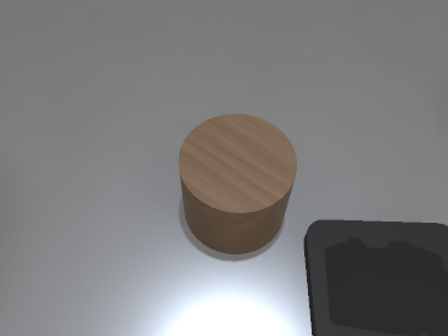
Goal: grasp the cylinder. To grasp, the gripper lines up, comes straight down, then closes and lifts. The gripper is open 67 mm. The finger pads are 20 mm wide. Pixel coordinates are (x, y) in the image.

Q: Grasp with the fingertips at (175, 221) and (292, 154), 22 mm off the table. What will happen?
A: It's held firmly, and lifts cleanly.
